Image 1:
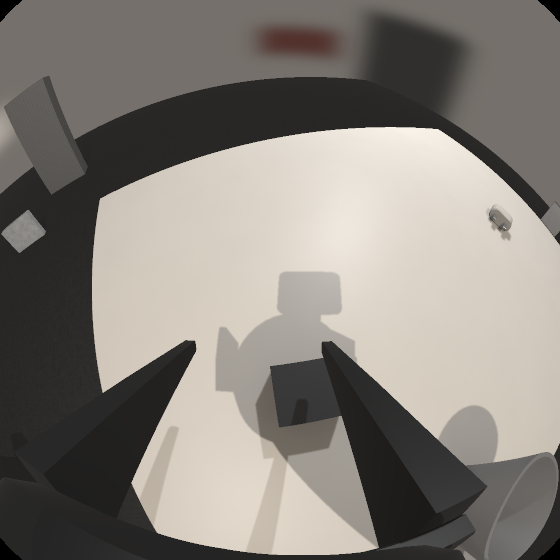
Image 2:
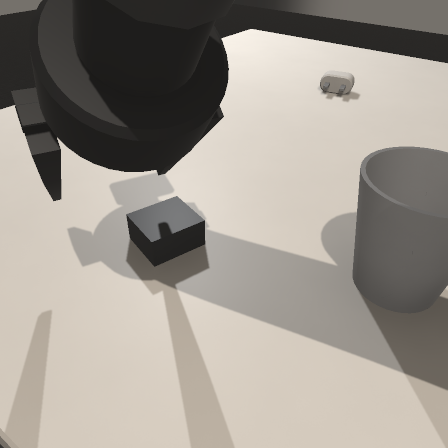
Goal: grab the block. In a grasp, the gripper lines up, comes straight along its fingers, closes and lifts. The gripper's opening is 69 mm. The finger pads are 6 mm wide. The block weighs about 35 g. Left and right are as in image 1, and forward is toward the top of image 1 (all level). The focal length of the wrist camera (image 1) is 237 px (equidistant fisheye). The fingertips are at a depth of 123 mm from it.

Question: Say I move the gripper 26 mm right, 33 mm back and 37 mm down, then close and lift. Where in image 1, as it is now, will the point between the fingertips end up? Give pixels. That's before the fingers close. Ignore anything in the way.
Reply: (300, 408)

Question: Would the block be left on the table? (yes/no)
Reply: no

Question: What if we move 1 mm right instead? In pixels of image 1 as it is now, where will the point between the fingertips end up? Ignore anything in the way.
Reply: (259, 347)

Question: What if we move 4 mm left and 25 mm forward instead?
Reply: (252, 305)

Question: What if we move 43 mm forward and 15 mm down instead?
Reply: (261, 290)

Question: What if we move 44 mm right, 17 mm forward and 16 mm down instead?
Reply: (330, 327)
